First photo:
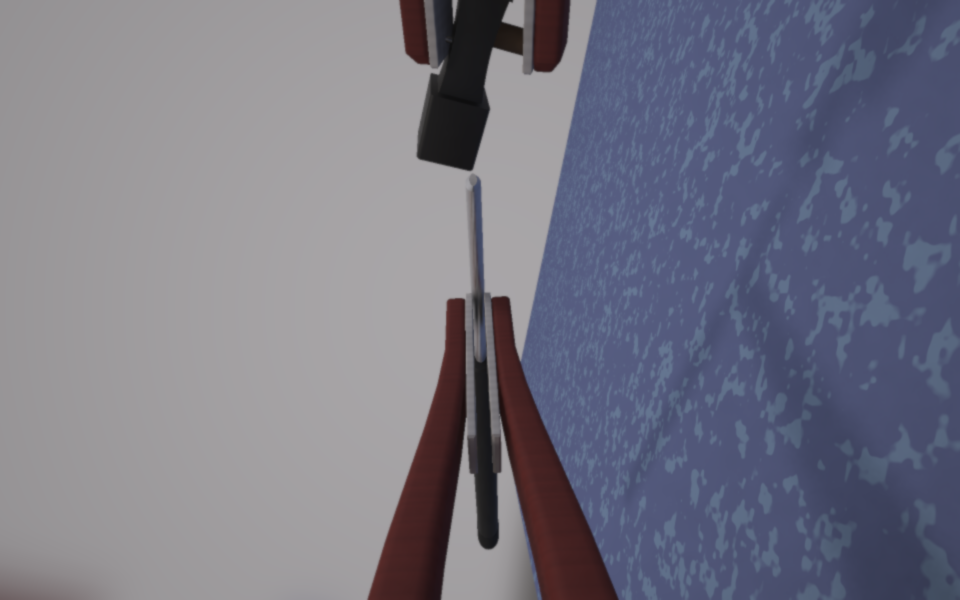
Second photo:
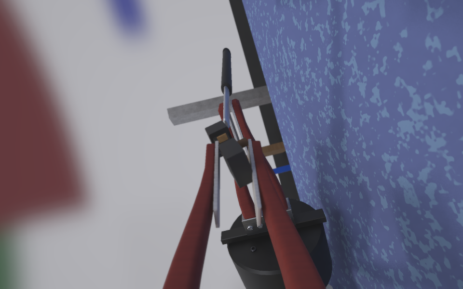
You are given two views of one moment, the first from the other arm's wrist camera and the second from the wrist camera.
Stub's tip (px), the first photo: (473, 179)
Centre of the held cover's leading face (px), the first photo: (444, 151)
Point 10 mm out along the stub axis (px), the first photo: (470, 129)
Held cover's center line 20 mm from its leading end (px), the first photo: (472, 36)
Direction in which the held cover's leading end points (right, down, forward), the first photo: [-0.26, 0.78, 0.56]
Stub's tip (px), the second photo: (226, 124)
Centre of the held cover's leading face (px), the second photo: (218, 135)
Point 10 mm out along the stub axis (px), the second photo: (226, 133)
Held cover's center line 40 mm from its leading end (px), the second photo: (240, 167)
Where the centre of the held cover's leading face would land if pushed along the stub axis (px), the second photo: (218, 128)
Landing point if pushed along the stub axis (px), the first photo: (446, 184)
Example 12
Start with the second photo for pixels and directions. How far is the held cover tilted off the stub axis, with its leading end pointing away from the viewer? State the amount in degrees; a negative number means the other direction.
12
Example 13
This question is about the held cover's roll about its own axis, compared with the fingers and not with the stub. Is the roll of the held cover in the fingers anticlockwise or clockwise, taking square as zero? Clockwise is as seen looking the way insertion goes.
Anticlockwise
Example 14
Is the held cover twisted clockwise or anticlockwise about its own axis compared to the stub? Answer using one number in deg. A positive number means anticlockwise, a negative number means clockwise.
1
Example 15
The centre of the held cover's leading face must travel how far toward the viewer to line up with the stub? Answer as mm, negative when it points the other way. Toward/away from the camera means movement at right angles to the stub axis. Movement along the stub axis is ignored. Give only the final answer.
3.0
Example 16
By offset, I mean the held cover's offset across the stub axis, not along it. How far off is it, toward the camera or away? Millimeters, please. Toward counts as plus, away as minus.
-3.0 mm
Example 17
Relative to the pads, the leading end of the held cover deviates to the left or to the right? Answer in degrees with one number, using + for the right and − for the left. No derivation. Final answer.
-14
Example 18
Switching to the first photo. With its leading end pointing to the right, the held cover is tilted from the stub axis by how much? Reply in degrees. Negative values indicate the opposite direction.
-18
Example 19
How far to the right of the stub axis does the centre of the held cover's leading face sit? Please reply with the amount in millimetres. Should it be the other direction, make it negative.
-5.1
